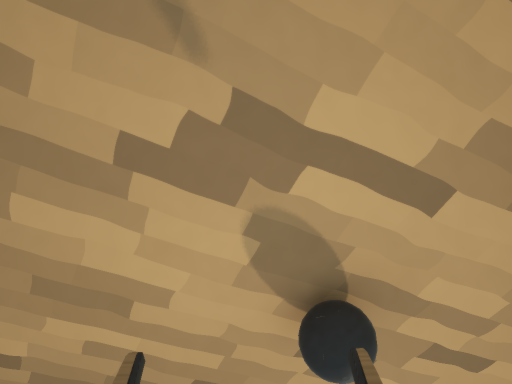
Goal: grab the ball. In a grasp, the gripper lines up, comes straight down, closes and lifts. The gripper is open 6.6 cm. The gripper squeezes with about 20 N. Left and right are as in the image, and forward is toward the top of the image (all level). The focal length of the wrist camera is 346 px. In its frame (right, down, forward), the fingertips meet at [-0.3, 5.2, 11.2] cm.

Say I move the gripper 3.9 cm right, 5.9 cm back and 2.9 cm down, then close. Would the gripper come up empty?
Yes.
